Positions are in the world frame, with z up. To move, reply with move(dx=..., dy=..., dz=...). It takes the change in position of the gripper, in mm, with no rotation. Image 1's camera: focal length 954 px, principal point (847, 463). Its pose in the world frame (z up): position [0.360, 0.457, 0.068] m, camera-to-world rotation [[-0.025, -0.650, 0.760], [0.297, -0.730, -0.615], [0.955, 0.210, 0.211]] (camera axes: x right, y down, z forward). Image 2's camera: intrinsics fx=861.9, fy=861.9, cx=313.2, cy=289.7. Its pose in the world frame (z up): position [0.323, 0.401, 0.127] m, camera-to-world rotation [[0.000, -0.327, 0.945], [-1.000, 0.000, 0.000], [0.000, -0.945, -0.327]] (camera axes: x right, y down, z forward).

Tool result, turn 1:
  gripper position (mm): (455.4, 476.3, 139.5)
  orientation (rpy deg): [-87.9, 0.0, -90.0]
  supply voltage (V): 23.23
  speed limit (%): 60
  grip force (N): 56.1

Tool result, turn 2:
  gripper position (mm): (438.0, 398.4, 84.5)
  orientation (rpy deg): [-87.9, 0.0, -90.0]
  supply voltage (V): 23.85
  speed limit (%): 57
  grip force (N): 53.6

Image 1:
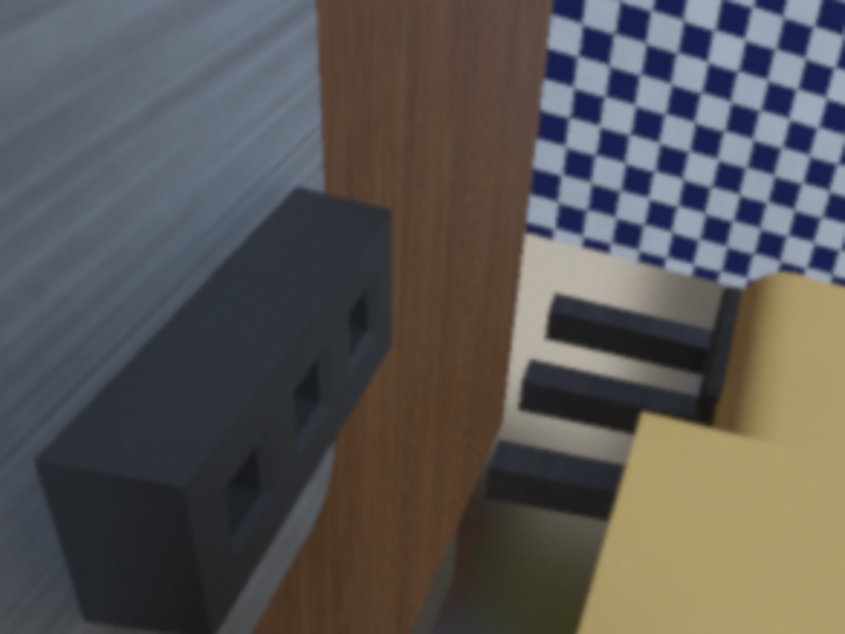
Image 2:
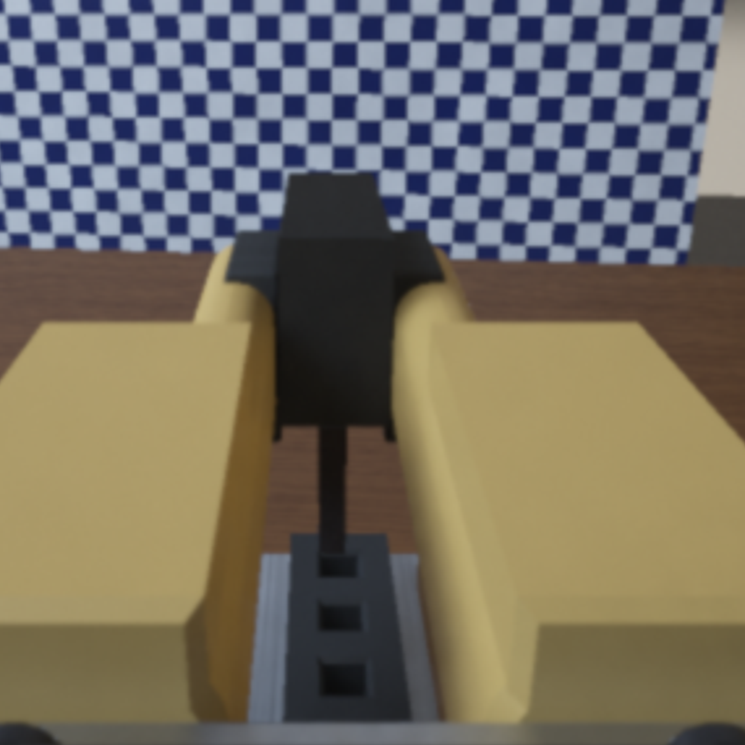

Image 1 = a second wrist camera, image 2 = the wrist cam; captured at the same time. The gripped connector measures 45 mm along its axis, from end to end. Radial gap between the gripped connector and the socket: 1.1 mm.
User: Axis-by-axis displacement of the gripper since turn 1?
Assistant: (-17.4, -77.9, -55.0)

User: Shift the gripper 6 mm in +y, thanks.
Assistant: move(dx=0.0, dy=6.0, dz=0.0)

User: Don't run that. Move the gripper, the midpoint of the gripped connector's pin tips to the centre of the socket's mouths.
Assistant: move(dx=-5.9, dy=-1.9, dz=-16.2)
